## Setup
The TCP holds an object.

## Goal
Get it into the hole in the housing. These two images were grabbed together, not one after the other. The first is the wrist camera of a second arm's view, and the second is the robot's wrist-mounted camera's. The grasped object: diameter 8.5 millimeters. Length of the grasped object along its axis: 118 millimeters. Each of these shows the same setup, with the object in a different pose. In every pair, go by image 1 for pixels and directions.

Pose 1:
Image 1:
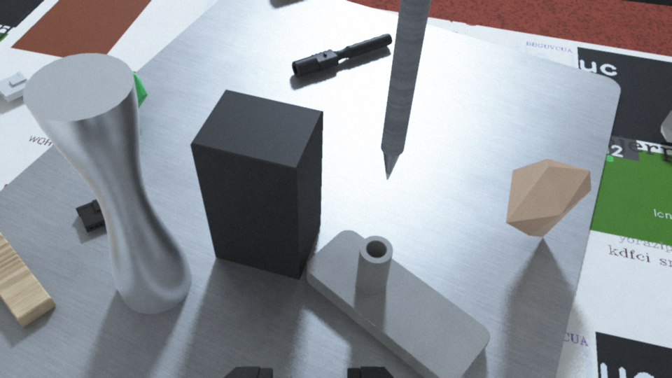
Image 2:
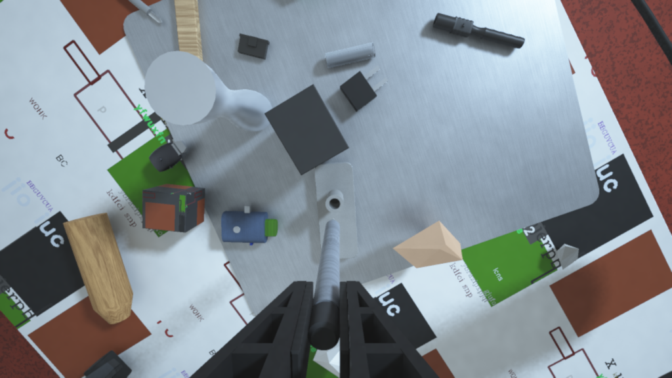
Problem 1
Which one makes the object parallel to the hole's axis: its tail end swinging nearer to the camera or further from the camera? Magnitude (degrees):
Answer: 0.0 degrees
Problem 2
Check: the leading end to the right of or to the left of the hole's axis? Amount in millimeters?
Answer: 0 mm
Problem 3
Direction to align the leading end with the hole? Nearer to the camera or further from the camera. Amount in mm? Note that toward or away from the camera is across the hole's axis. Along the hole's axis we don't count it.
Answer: 0 mm
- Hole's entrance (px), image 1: (376, 249)
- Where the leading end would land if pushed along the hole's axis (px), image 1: (376, 249)

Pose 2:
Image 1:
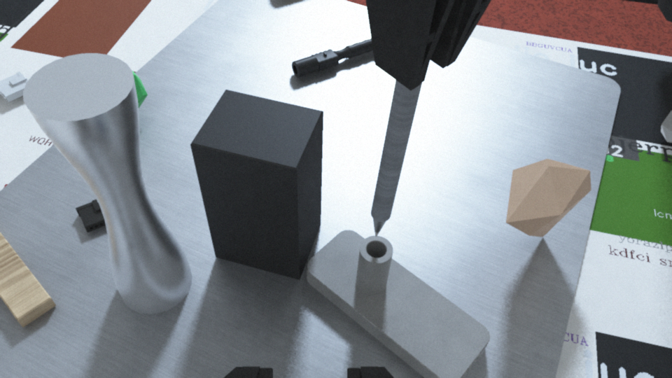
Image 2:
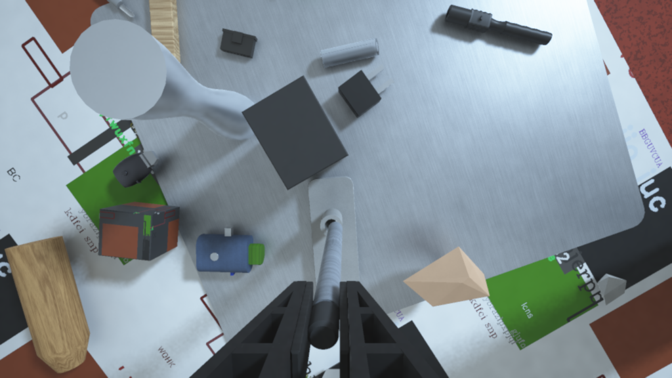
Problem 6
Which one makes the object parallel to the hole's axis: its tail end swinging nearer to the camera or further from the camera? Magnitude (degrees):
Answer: Further, 2.4 degrees
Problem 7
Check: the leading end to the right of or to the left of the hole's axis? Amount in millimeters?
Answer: Left, 1 mm
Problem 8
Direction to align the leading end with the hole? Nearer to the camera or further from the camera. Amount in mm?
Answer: Nearer, 5 mm
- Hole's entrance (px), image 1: (376, 249)
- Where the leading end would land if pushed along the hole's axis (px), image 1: (375, 239)

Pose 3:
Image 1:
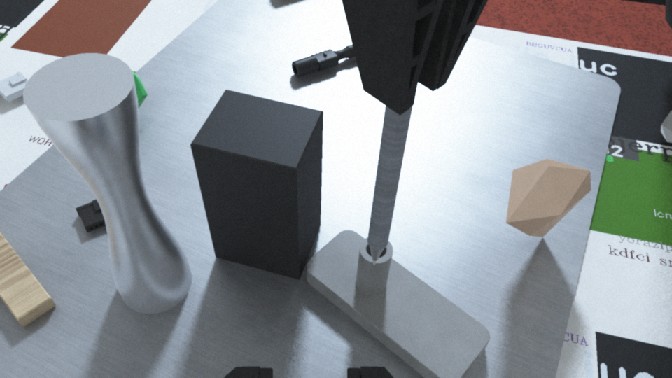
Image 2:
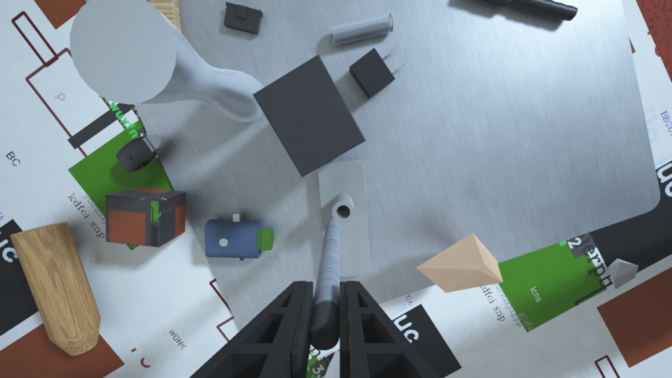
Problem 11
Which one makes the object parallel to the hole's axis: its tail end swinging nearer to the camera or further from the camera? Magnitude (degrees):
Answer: 0.0 degrees
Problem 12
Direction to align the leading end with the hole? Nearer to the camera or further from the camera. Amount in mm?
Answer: Further, 8 mm
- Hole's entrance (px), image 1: (376, 249)
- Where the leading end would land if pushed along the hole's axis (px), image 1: (374, 264)
